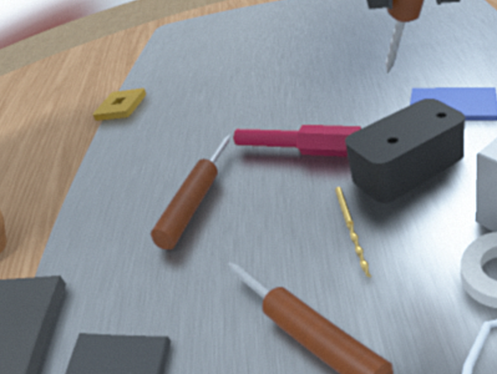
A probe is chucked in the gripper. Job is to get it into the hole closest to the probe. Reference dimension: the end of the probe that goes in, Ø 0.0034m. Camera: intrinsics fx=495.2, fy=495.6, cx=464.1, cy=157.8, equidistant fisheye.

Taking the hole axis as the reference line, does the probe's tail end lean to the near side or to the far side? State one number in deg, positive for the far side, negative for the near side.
-15
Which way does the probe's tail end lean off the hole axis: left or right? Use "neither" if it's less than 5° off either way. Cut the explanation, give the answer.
Right
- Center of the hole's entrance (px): [392, 140]
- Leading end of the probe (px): [387, 73]
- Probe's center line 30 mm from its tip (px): [403, 10]
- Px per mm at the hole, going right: 2.3
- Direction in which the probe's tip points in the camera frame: [-0.29, 0.62, 0.73]
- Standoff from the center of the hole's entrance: 32.4 mm
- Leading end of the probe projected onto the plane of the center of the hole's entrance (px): [393, 142]
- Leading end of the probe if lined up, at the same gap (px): [386, 71]
